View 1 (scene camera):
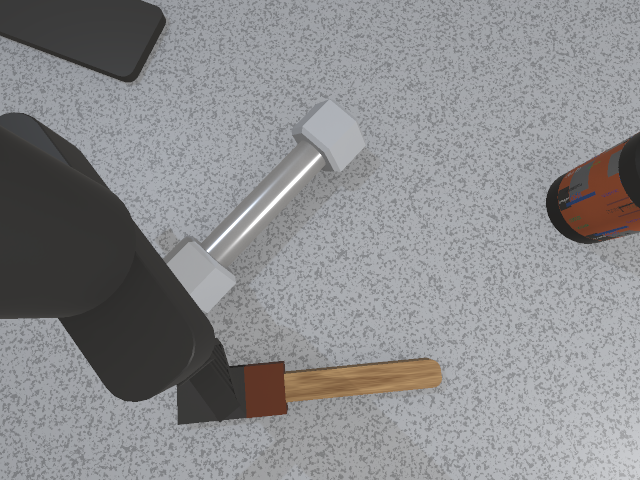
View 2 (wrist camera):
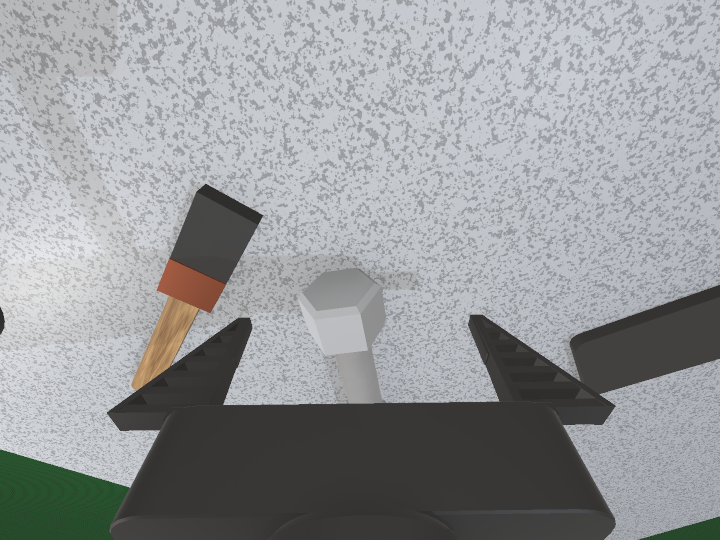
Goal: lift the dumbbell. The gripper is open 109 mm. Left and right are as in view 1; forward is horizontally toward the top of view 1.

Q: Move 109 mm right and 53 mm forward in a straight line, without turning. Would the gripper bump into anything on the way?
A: No
